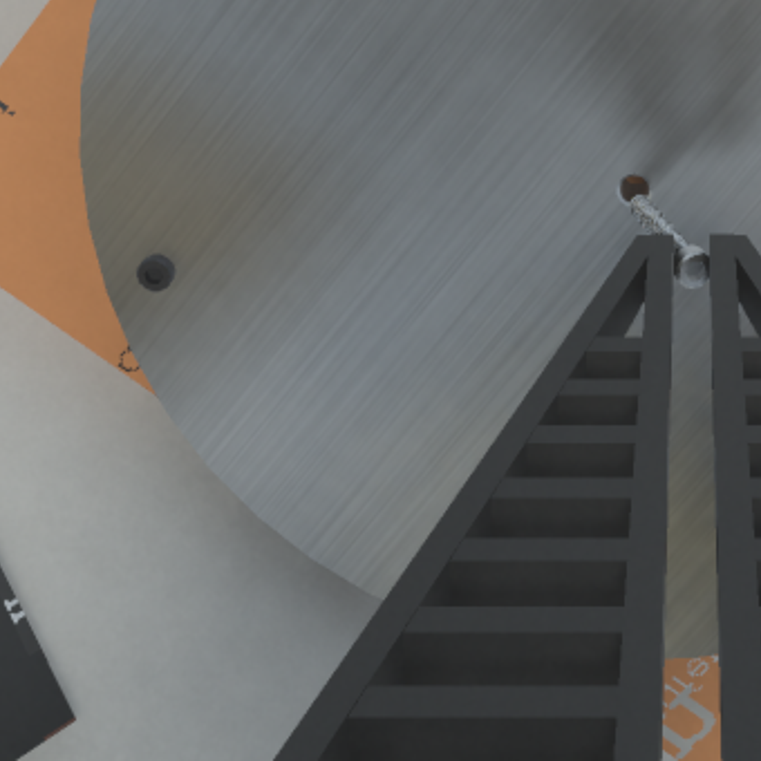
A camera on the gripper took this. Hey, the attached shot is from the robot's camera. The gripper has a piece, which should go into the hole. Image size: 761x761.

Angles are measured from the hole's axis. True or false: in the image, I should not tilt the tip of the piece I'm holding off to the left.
True

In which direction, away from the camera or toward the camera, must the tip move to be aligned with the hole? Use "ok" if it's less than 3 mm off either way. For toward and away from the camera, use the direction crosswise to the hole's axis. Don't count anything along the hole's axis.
ok

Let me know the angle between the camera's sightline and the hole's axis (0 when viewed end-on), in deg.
22 deg

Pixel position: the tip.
(639, 204)

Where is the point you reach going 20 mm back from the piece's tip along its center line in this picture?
(691, 265)

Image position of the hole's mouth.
(634, 190)

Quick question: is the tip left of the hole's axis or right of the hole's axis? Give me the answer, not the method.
Right

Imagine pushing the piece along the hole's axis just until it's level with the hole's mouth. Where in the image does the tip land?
(640, 190)

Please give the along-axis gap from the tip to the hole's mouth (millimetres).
4.9 mm

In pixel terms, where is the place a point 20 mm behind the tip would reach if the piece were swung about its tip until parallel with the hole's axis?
(633, 270)
